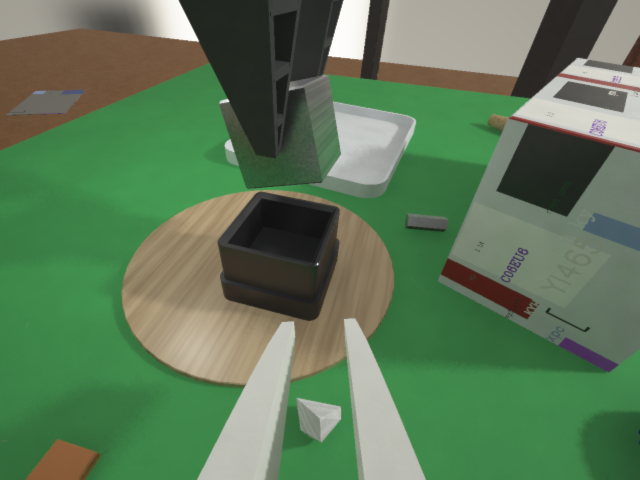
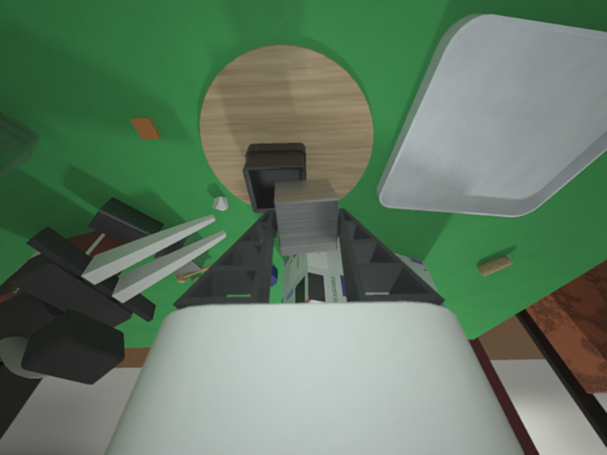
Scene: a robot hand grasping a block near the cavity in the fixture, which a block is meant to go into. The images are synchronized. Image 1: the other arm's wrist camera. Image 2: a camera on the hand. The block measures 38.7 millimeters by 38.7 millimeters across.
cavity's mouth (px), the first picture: (283,223)
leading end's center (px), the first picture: (296,171)
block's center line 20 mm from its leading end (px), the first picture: (287,131)
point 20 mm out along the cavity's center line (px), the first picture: (282,188)
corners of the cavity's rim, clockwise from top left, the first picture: (261,195), (332,209), (311,259), (226,239)
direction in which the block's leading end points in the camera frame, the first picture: [0.19, 0.85, 0.49]
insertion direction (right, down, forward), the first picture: [-0.06, 0.76, 0.64]
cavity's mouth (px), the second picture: (276,192)
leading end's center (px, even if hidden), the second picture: (302,204)
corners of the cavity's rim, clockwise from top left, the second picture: (247,171), (298,170), (300,209), (256,210)
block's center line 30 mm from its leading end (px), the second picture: (306,222)
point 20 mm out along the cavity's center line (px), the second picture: (274,207)
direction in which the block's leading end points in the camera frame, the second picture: [-0.10, -0.50, 0.86]
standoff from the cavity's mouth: 0.0171 m
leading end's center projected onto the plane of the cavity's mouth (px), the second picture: (302,191)
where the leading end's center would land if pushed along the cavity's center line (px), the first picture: (296,199)
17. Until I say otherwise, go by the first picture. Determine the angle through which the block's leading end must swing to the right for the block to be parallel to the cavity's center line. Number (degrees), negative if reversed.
-13
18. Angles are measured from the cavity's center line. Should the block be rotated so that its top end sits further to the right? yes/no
yes
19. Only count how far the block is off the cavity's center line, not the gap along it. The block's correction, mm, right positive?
-6.7 mm
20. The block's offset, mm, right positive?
6.7 mm
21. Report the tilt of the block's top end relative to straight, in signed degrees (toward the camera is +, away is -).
-11°
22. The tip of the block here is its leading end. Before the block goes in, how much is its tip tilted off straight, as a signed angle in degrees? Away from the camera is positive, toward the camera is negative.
-11°
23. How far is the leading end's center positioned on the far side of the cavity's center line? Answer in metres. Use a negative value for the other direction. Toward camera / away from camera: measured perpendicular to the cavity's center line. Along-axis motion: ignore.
0.0212
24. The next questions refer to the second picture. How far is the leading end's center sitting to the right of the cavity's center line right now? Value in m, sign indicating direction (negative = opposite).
0.0220
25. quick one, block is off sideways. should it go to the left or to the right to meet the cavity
to the left
